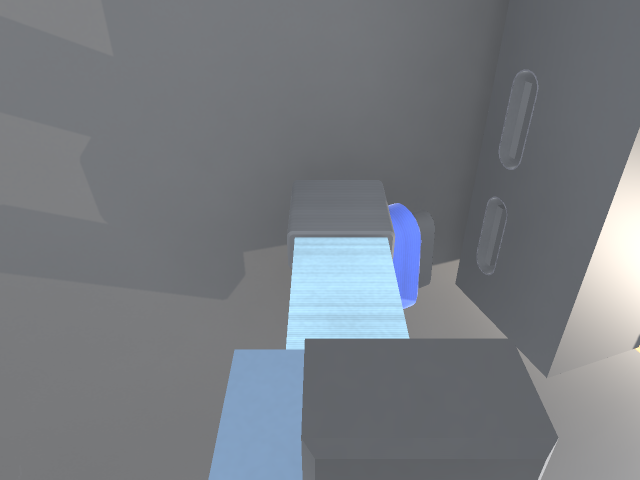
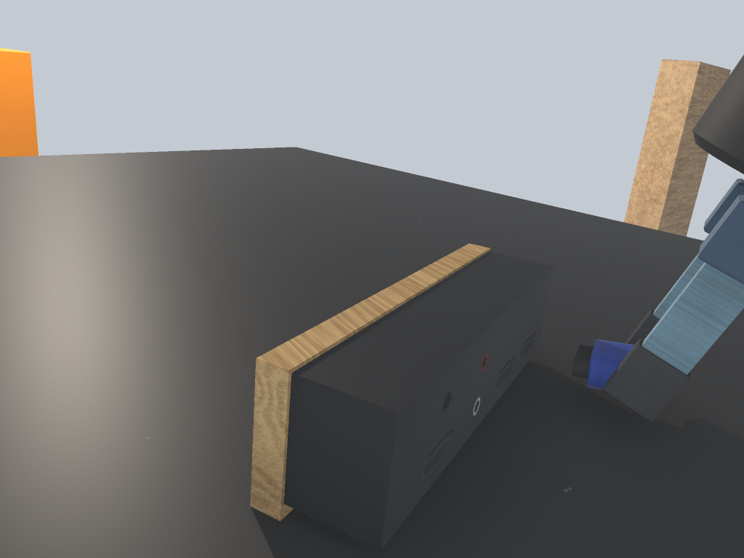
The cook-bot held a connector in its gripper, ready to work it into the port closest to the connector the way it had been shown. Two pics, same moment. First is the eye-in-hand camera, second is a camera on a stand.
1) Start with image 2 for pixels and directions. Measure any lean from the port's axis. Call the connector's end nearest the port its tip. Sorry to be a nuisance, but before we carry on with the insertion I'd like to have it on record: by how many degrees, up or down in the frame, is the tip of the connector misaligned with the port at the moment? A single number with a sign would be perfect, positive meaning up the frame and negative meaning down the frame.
-7°
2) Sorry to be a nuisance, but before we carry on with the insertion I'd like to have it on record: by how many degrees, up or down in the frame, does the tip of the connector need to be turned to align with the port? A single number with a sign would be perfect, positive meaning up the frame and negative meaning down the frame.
+7°
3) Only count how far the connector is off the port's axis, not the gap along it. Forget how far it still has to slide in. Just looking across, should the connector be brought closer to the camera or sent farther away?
farther away
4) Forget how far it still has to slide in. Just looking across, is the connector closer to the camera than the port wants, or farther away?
closer
